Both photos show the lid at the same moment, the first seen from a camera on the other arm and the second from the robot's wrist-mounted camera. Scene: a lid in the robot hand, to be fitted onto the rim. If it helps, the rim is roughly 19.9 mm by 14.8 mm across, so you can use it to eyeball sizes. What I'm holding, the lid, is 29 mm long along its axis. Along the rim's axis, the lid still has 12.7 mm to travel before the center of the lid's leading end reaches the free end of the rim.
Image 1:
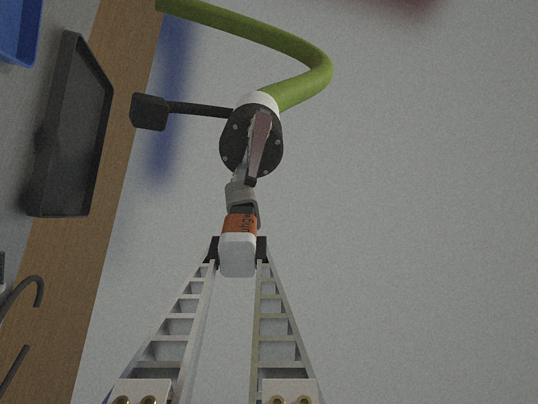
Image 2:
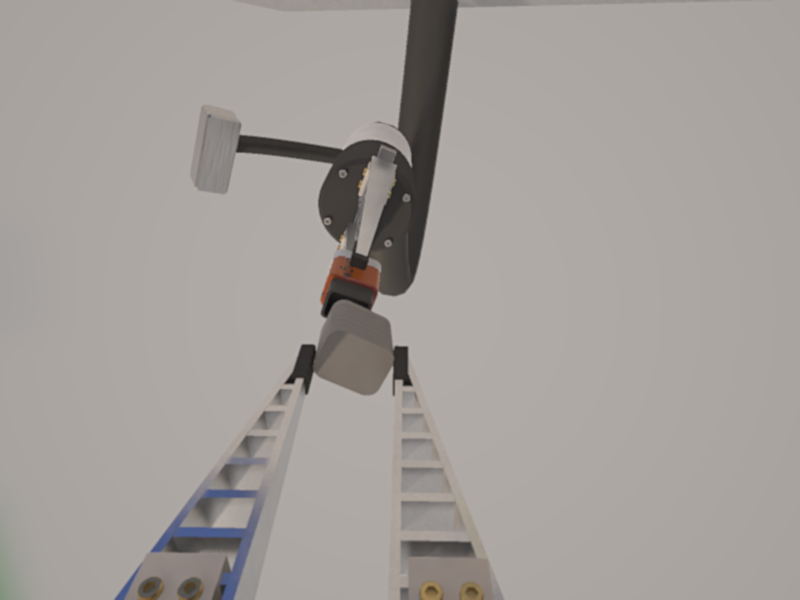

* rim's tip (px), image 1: (242, 220)
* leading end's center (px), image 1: (244, 217)
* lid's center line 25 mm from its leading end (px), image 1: (241, 199)
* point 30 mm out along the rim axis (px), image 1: (245, 197)
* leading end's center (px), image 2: (356, 329)
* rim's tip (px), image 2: (346, 309)
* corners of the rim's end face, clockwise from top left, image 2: (329, 288), (373, 303), (362, 330), (319, 316)
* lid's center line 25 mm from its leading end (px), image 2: (354, 358)
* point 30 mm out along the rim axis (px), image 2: (337, 350)
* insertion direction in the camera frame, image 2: [0.01, -0.50, 0.86]
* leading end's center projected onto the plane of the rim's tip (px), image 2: (358, 313)
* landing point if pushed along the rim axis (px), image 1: (242, 228)

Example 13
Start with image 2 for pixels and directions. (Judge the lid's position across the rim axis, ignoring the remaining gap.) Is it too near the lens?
No

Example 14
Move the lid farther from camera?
No

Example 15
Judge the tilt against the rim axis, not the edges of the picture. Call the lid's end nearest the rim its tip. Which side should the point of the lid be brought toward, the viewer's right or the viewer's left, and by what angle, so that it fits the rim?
The viewer's right, 2°

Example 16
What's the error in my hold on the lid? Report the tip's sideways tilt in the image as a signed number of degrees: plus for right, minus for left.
-2°

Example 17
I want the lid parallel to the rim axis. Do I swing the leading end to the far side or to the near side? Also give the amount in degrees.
near side, 9°

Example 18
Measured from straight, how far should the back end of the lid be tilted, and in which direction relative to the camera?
9°, away from the camera

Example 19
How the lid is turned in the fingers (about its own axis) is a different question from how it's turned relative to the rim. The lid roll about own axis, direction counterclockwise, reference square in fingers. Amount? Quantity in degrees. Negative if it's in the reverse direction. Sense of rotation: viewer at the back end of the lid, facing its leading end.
-27

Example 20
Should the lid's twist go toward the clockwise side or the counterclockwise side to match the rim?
counterclockwise

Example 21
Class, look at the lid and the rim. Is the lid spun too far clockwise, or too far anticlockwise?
clockwise
